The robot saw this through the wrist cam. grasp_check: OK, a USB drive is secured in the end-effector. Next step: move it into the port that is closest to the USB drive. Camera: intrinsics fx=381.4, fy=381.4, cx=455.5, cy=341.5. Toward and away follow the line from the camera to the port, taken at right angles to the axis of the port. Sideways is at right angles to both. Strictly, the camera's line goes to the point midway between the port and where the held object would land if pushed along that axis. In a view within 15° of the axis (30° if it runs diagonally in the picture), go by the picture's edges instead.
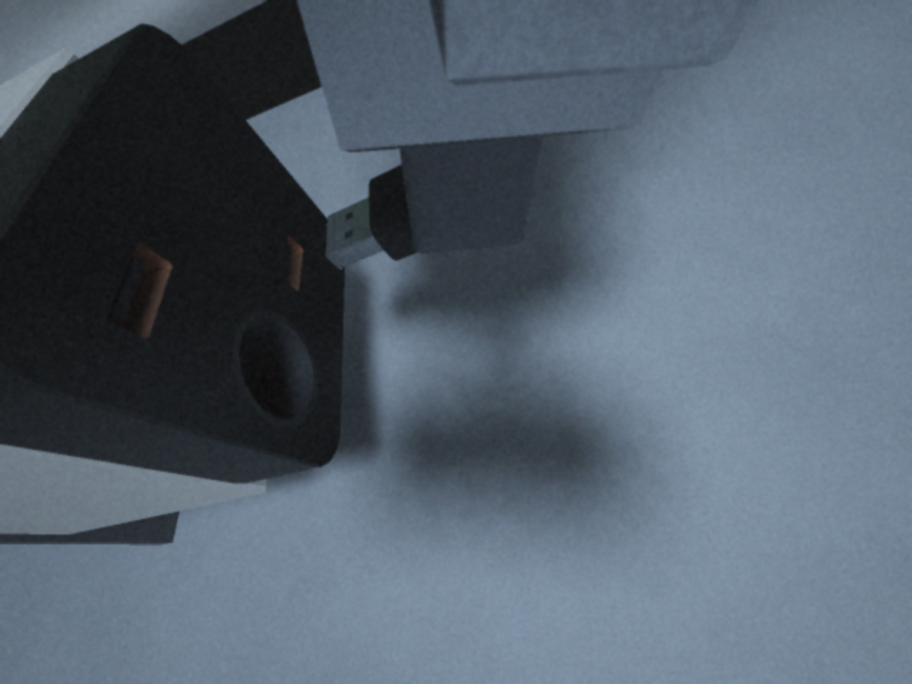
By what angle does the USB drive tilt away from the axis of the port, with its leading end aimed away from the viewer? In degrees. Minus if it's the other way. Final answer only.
2
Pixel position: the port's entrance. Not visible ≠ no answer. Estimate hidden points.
(293, 263)
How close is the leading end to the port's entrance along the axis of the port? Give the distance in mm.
10.1 mm
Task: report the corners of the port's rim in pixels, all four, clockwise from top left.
(288, 234), (302, 249), (298, 292), (282, 278)
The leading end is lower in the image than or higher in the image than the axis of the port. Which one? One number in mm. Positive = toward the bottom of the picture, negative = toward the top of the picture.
-1.2
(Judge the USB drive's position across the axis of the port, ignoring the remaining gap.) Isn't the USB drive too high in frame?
Yes
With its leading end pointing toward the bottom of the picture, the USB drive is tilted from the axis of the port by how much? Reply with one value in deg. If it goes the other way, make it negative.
3
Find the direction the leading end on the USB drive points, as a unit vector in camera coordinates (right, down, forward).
[-0.92, 0.30, 0.27]
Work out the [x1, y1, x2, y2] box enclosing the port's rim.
[282, 234, 302, 292]
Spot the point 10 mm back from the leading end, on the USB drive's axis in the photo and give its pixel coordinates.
(373, 224)
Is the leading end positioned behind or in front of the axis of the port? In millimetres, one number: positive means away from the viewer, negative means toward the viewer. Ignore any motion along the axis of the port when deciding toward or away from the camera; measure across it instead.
0.6
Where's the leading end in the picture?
(332, 242)
